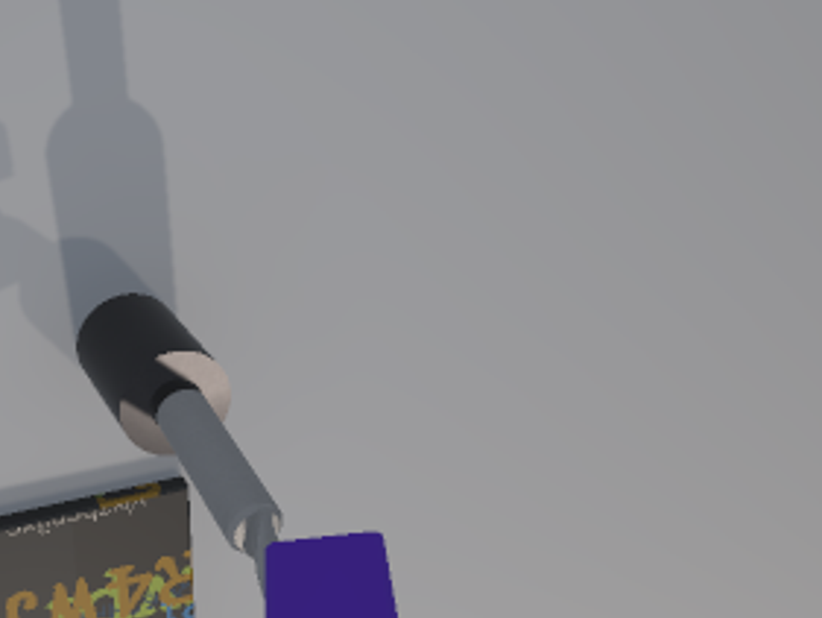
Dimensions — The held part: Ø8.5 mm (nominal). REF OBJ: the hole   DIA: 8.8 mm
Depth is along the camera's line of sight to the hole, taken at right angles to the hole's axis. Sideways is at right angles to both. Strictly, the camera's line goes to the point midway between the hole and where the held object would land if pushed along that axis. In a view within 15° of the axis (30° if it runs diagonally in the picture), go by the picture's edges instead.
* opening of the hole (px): (176, 403)
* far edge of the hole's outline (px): (190, 422)
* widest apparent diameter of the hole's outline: 56 px
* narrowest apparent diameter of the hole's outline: 47 px
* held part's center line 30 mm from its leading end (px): (250, 521)
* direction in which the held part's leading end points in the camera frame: [-0.49, -0.48, 0.73]
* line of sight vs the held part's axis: 38.8 deg
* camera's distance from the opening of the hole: 20.5 cm
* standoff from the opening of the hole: 2.1 mm
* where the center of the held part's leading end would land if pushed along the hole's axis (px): (176, 404)
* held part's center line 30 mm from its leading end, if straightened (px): (248, 496)
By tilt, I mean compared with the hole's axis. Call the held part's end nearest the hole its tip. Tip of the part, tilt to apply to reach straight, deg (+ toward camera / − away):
-7.5°
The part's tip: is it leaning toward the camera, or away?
toward
